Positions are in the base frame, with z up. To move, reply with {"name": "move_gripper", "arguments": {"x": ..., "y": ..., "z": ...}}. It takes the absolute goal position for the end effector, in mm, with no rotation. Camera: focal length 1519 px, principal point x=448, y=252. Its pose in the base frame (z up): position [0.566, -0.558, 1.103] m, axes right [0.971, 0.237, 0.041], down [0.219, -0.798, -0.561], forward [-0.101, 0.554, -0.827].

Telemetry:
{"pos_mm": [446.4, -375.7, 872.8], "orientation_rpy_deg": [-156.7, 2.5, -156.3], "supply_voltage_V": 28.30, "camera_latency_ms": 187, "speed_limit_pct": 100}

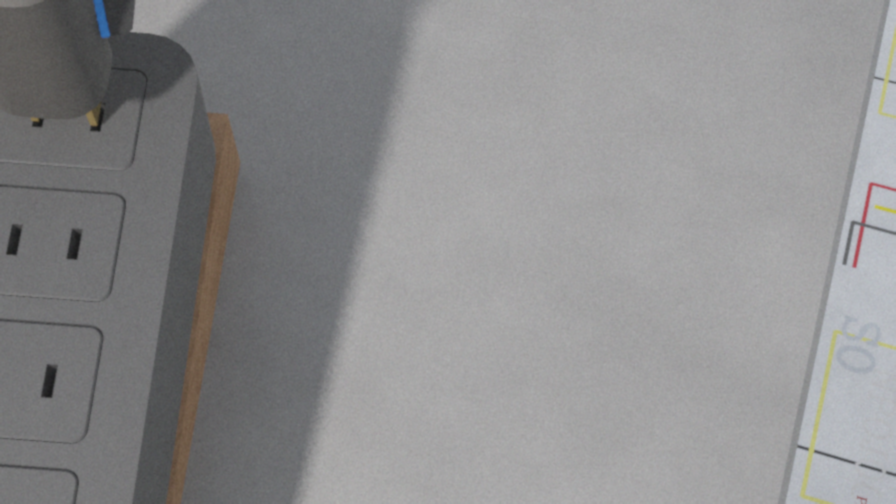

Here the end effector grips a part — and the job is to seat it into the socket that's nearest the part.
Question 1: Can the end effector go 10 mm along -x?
{"name": "move_gripper", "arguments": {"x": 436.4, "y": -375.7, "z": 872.8}}
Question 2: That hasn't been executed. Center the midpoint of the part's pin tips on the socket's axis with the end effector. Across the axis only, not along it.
{"name": "move_gripper", "arguments": {"x": 446.5, "y": -375.8, "z": 872.8}}
